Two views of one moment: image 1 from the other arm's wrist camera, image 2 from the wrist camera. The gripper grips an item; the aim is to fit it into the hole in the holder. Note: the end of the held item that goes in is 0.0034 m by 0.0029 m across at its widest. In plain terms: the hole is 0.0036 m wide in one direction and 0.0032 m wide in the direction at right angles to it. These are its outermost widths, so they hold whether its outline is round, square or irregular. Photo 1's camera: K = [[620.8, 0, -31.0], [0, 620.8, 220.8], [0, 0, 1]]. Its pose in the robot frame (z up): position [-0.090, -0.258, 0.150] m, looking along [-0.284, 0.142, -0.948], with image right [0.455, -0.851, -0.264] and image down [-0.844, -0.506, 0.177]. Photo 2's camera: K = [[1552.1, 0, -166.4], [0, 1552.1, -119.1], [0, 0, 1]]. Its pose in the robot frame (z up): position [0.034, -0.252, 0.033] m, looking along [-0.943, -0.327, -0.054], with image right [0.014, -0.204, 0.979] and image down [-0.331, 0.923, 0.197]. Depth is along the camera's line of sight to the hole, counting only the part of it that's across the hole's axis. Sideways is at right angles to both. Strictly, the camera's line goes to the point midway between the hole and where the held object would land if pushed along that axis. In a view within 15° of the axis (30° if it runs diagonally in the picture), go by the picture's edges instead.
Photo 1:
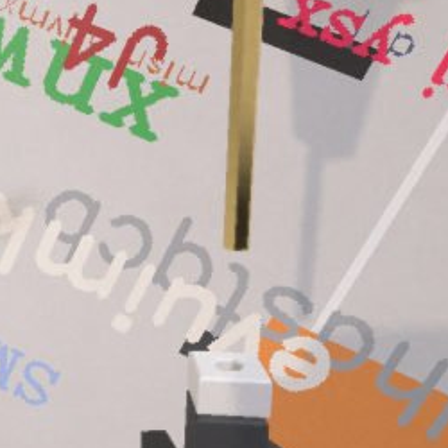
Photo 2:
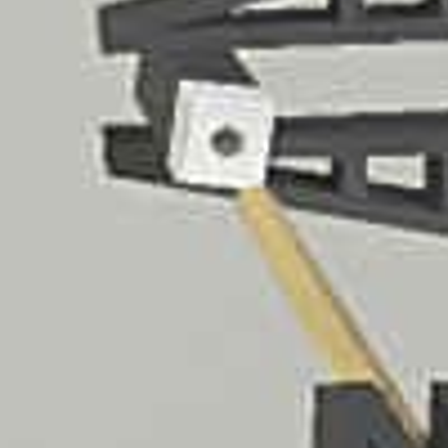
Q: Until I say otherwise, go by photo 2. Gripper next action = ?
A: Twist the item 7° clockwise, as seen from its rear end. Move the item 1.0 mm right. Then slide it straight in.
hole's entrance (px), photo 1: [228, 364]
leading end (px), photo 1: [236, 248]
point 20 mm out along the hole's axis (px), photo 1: [237, 215]
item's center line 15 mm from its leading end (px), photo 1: [242, 129]
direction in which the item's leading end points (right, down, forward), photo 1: [0.06, 0.97, 0.24]
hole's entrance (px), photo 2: [226, 144]
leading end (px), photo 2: [253, 201]
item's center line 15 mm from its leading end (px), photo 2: [300, 279]
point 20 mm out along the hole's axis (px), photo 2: [278, 227]
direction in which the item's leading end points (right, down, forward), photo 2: [0.03, -0.19, 0.98]
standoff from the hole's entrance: 15.5 mm
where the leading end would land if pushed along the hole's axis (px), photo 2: [215, 139]
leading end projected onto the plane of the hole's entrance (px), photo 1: [229, 360]
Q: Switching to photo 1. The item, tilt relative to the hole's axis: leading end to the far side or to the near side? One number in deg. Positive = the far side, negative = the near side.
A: 1
